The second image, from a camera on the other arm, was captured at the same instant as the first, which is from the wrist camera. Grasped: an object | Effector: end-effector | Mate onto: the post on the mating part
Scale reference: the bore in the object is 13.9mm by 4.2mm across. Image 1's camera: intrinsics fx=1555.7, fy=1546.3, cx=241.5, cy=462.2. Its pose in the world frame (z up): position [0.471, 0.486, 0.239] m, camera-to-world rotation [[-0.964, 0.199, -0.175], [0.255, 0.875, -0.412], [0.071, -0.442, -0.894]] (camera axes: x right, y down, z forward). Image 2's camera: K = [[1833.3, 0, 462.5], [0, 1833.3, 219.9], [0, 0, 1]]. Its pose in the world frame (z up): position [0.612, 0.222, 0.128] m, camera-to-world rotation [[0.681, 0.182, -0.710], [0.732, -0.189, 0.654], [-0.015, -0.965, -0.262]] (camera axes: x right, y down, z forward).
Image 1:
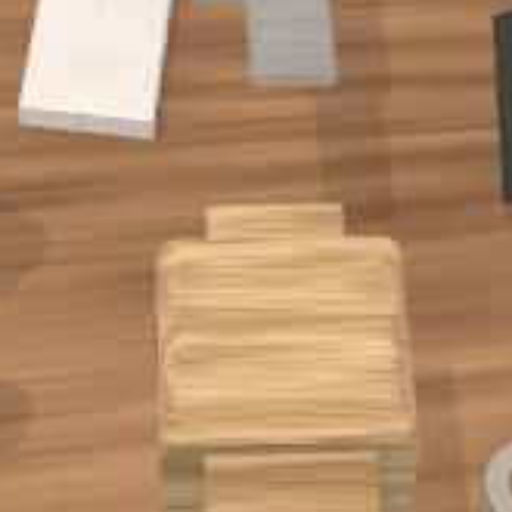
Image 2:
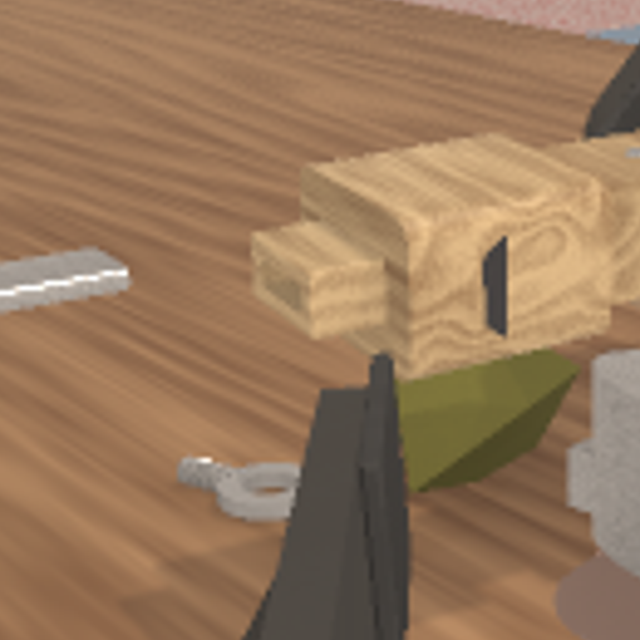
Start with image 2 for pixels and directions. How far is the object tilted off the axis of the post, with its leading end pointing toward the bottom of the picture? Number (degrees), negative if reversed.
+1
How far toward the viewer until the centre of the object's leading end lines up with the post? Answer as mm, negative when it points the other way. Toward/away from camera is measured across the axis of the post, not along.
-2
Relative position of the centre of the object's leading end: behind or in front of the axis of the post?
In front
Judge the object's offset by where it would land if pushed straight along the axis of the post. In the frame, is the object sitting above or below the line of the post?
Below
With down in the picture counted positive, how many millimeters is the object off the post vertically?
6 mm
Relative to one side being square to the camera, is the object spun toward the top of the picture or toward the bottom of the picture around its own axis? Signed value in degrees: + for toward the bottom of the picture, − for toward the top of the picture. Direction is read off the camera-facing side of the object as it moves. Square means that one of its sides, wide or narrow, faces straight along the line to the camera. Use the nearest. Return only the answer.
+22
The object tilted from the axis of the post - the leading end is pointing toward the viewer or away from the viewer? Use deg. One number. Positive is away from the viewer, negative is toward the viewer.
+2
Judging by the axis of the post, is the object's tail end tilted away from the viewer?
No
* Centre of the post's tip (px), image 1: [294, 79]
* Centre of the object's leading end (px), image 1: [273, 224]
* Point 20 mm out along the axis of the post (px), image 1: [305, 189]
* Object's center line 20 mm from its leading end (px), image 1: [279, 340]
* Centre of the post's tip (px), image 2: [110, 268]
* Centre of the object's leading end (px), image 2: [280, 285]
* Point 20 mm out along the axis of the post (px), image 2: [250, 244]
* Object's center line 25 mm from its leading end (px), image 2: [442, 252]
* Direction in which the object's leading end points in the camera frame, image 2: [-0.87, 0.17, -0.47]
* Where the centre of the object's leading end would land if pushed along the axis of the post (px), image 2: [125, 314]
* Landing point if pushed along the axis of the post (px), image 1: [263, 102]
